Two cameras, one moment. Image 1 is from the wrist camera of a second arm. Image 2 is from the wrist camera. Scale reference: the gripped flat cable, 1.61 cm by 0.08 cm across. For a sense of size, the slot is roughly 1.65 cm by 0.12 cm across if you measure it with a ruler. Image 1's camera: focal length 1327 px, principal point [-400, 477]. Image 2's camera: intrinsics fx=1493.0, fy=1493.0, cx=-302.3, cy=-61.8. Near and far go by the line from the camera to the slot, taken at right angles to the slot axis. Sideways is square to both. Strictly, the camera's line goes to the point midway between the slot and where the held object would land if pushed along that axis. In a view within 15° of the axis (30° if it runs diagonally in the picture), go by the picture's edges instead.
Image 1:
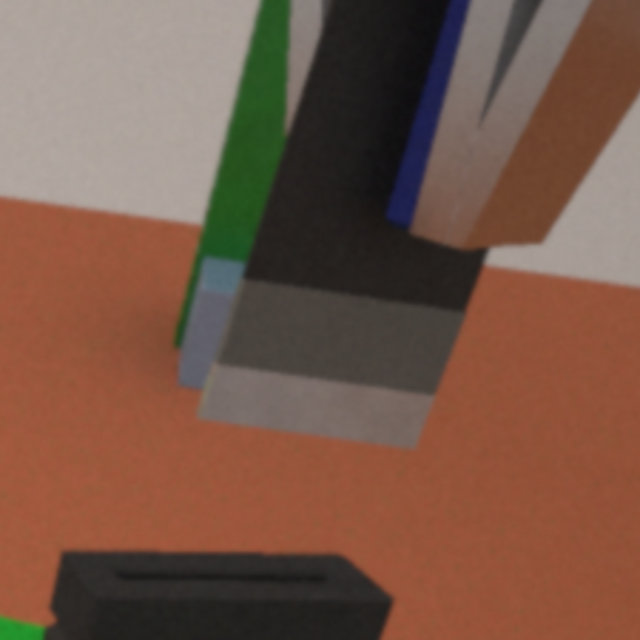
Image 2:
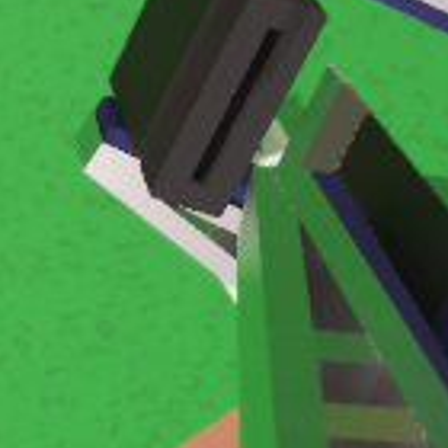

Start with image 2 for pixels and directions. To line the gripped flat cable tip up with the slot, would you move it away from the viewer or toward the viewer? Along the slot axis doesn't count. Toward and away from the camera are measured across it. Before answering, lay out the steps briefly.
Image 2: tip at [288, 150], slot at [236, 108]
Image 1: tip at [305, 432], slot at [224, 574]
Let g be the gap along the axis, d the offset away from image 2's camera, and s the offset to the right in image 2
s ≈ 2.3 mm
In image 2 it looks 4.8 mm out along the axis: 0.54 g + 0.84 d - 0.01 s = 4.8
In image 1 it looks 11.2 mm out along the axis: 0.91 g - 0.42 d - 0.07 s = 11.2
Solving: g = 11.7 mm, d = -1.8 mm
Answer: away
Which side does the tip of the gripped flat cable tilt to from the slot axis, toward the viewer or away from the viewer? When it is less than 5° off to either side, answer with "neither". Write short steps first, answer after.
Tip at [288, 150]
10 mm back along its center line: [322, 204]
If it were straight, that would be at [325, 219]
The difference has a component of 14.7 px toward the viewer
At about 10.98 px/mm, that's 14.7 / 10.98 = 1.3 mm
Its back end leans asin(1.3 / 10) = 7° that way, so its tip points away from the viewer
Answer: away
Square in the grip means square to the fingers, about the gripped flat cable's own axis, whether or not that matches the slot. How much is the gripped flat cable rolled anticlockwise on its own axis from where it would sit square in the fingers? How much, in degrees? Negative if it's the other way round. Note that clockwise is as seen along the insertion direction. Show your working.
Across its tip, its midline runs from [246, 232] to [332, 66]
Square in the fingers, that would run from [274, 238] to [303, 59]
So it's rolled about 17° clockwise
Answer: -17
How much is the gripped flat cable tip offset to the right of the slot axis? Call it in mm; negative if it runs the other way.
2.3
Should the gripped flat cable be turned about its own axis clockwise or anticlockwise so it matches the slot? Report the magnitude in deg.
anticlockwise, 2°
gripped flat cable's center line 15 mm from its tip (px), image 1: [379, 222]
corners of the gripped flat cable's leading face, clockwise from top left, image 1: [195, 415], [408, 445], [414, 449], [200, 419]
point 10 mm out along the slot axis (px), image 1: [258, 452]
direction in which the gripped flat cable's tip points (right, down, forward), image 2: [0.12, -0.27, 0.95]
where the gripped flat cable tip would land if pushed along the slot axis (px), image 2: [251, 82]
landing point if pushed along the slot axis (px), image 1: [262, 576]
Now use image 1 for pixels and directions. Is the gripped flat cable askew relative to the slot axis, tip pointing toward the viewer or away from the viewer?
toward
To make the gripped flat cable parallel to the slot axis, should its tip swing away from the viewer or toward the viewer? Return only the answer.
away
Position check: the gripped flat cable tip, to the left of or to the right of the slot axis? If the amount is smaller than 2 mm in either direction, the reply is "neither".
right
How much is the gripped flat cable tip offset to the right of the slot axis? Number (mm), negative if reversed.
2.5
